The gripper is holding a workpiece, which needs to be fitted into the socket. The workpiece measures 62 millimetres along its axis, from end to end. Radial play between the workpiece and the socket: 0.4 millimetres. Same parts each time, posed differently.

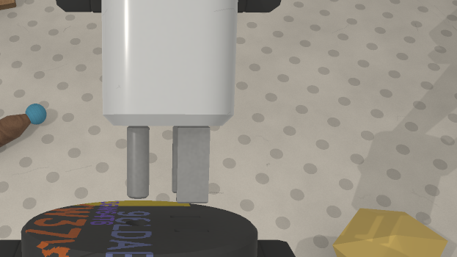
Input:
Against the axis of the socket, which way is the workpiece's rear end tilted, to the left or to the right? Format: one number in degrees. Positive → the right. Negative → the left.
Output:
0
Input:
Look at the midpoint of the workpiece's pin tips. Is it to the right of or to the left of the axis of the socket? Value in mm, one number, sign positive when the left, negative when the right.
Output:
0
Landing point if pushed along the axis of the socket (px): (164, 223)

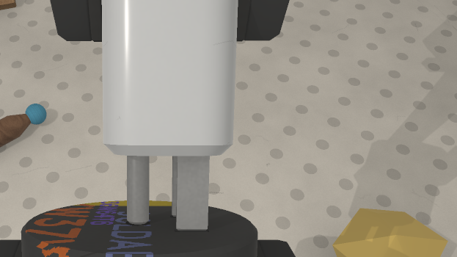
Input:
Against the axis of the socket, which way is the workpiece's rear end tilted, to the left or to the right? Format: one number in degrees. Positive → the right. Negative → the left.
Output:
0
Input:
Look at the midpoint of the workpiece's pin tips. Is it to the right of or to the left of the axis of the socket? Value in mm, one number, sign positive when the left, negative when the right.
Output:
0
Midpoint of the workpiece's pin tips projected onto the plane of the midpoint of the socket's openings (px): (164, 223)

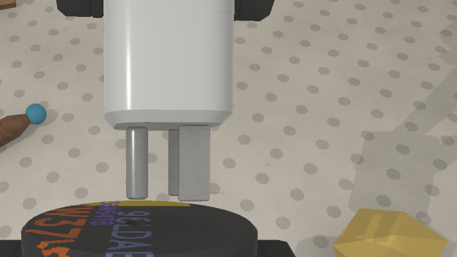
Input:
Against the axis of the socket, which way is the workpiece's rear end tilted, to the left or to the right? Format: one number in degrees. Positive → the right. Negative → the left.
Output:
-1
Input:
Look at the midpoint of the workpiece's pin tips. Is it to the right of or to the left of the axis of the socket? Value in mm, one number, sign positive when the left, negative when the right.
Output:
0
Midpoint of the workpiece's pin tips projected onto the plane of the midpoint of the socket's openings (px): (163, 223)

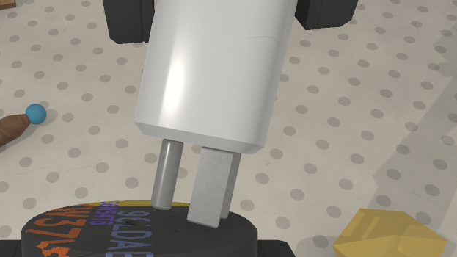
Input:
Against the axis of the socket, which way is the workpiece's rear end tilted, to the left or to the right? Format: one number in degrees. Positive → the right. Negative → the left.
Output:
10
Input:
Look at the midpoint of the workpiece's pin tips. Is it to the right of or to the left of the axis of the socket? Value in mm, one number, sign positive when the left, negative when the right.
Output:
-4
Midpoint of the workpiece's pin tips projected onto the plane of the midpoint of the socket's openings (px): (185, 222)

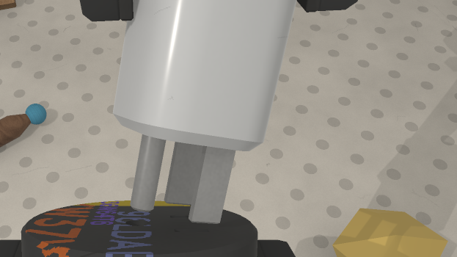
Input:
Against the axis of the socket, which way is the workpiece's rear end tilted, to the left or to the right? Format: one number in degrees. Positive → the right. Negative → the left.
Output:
10
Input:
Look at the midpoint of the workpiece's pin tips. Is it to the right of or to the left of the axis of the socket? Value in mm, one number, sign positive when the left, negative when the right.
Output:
-1
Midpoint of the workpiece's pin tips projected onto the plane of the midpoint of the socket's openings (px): (167, 228)

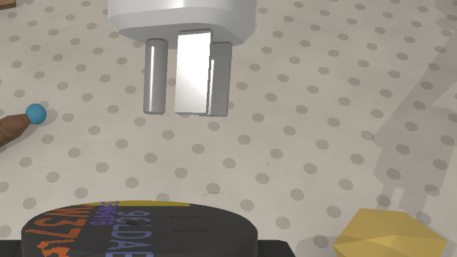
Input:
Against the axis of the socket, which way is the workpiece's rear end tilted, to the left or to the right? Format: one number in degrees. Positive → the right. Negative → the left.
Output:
2
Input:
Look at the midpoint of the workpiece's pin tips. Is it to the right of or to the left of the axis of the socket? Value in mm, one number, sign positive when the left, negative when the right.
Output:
-3
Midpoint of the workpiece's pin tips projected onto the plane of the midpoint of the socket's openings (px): (177, 223)

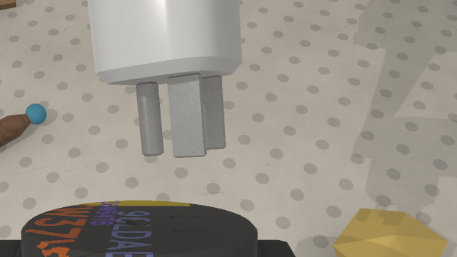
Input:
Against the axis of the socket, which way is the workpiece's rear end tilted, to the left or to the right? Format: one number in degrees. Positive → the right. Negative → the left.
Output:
-6
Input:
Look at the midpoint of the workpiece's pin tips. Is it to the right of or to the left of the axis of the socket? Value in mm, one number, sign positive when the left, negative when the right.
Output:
-3
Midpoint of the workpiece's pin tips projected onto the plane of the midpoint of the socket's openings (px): (176, 224)
